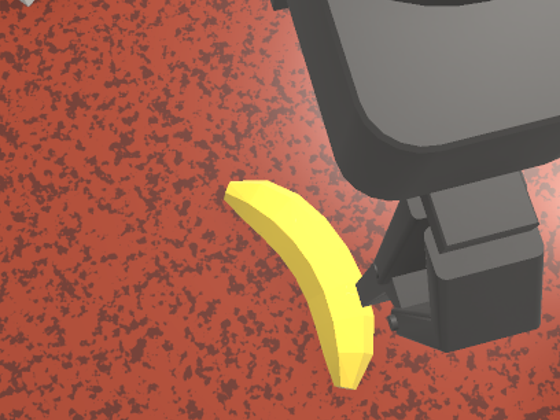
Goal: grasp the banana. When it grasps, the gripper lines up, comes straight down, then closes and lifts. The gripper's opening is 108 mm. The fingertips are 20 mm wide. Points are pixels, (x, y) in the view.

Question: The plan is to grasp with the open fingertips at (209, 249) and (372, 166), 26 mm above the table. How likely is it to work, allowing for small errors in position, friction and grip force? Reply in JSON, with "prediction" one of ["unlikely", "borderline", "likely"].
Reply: {"prediction": "borderline"}
